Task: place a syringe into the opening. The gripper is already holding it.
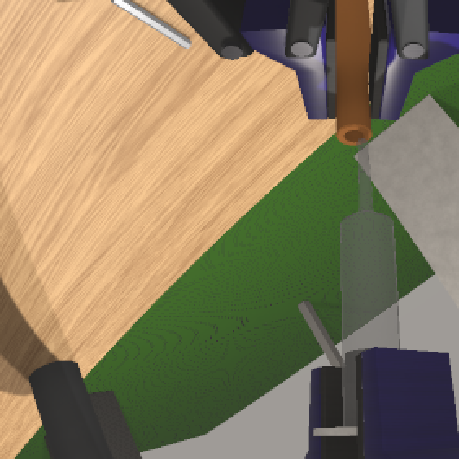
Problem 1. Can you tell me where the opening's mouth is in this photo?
[354, 136]

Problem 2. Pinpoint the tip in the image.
[362, 141]

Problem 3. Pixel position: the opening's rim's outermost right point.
[363, 135]

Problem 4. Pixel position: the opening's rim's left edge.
[344, 136]

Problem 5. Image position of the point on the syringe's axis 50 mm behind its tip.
[370, 324]

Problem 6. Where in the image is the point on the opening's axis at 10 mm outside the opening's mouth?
[355, 167]

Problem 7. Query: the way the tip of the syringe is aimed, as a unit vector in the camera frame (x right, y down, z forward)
[-0.01, -0.94, 0.33]

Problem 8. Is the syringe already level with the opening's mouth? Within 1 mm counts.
yes

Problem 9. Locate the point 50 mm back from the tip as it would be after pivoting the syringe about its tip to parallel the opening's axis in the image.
[370, 324]

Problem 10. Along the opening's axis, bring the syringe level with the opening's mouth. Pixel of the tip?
[362, 141]

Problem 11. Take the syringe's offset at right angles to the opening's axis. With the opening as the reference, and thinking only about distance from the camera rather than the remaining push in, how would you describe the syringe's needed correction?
Closer to the camera

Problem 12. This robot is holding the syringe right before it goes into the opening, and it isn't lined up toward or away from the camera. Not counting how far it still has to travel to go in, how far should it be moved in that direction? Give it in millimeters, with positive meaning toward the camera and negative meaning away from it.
+2 mm

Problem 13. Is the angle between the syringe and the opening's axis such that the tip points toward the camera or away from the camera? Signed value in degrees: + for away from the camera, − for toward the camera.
0.0

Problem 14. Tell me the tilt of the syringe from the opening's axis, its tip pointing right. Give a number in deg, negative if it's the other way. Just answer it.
0.0
